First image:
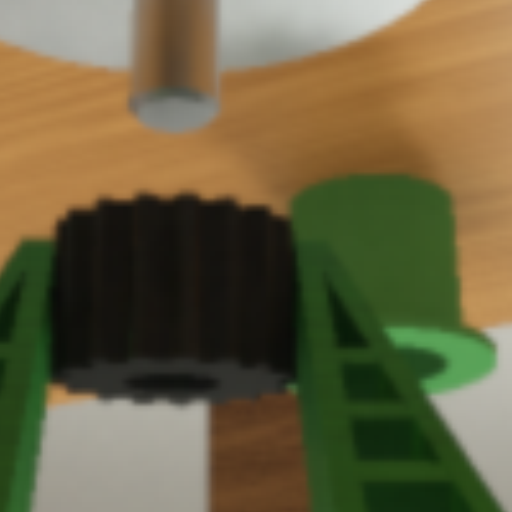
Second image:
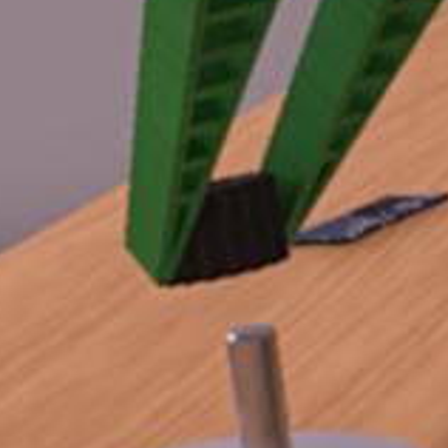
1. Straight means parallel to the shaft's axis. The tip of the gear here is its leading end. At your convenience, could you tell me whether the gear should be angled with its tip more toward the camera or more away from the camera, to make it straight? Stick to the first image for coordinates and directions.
Away
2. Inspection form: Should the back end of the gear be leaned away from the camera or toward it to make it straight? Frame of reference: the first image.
The back end should be leaned 6.0° toward the camera.
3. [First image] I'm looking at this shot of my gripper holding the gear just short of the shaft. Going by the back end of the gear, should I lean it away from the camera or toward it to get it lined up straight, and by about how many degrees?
Toward the camera, 6.0°
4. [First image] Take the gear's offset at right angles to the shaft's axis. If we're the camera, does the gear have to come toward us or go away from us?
toward us
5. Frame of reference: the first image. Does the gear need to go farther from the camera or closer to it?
Closer to the camera, by 4.9 mm.
